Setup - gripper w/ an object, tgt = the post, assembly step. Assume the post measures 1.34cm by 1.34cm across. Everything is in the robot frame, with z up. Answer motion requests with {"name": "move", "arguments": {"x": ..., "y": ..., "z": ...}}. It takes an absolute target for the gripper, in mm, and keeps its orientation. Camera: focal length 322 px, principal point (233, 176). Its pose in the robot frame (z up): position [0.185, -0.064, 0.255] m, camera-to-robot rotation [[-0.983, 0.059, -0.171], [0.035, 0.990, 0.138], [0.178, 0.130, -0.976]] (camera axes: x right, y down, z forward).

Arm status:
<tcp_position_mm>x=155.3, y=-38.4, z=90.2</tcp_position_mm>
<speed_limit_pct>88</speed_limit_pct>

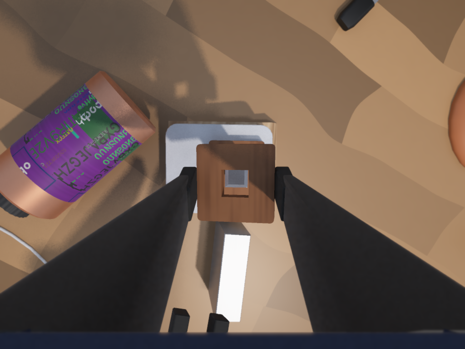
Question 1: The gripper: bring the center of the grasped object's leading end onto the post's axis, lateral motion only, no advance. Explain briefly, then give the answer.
Now at x=155.3, y=-38.4, z=90.2
Move by x=0.3, y=-0.4, z=-0.1
x: 155.3 + 0.3 = 155.6
y: -38.4 - 0.4 = -38.8
z: 90.2 - 0.1 = 90.1
Final answer: {"name": "move", "arguments": {"x": 155.6, "y": -38.8, "z": 90.1}}
